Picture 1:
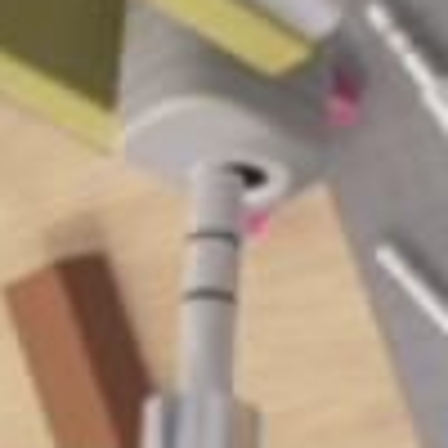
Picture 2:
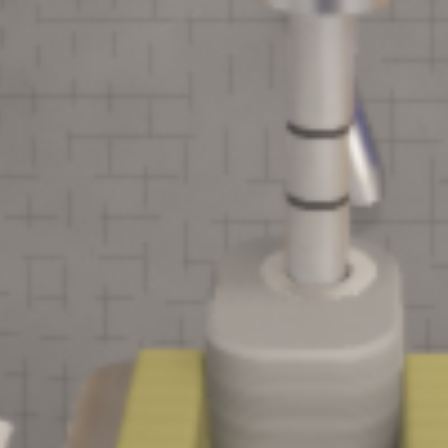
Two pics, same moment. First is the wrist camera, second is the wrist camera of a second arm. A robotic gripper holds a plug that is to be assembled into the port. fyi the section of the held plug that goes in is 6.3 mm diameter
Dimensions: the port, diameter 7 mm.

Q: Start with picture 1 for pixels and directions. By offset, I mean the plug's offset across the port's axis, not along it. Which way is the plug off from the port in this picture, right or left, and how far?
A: Left, 2.6 mm

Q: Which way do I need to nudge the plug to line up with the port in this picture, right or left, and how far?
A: Right, 2.6 mm

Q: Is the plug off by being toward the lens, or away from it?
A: Toward the lens, 2.4 mm.
